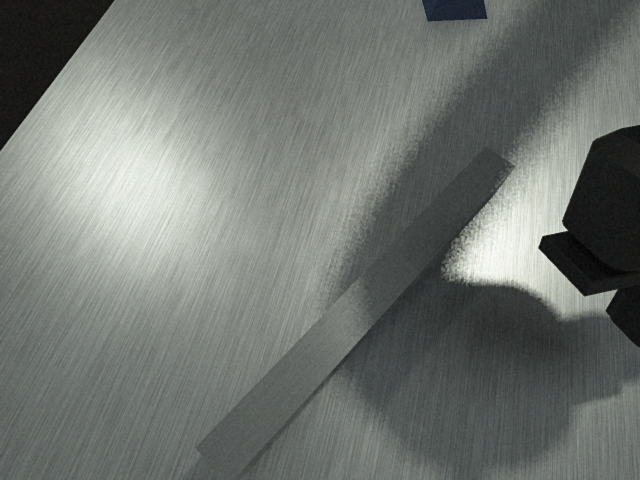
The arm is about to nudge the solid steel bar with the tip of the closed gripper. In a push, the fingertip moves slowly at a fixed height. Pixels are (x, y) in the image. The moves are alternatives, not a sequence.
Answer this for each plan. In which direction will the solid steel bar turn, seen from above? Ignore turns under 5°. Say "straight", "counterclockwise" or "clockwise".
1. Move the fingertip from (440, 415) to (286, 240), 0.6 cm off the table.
clockwise
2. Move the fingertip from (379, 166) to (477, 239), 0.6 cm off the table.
clockwise
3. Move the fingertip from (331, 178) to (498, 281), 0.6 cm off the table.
clockwise
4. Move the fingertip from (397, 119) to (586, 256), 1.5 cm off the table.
clockwise
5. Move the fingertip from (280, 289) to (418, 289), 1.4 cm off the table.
straight
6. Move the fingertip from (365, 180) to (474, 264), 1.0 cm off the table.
clockwise
